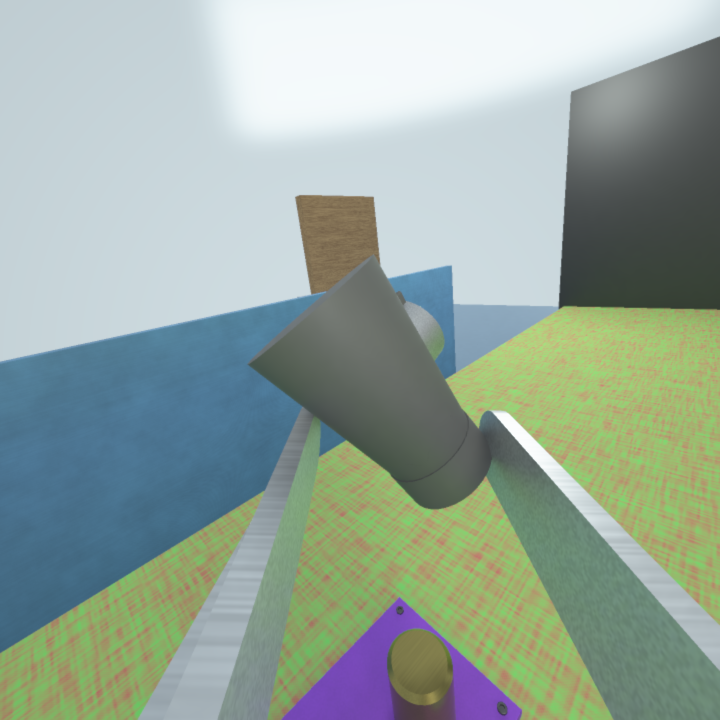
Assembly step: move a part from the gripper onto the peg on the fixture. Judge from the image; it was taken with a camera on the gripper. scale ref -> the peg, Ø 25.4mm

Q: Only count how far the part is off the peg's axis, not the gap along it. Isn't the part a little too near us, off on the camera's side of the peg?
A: No

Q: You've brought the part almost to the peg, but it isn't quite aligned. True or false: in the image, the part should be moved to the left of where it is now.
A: True

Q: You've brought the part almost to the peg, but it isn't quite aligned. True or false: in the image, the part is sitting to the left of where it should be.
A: False

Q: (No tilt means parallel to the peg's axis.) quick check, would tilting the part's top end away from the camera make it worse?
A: no

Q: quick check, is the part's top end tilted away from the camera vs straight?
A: no

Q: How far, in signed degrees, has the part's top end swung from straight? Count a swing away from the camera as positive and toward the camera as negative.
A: -6°

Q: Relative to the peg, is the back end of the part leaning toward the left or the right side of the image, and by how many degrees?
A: Toward the left side, 32 degrees

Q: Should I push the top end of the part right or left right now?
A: Right
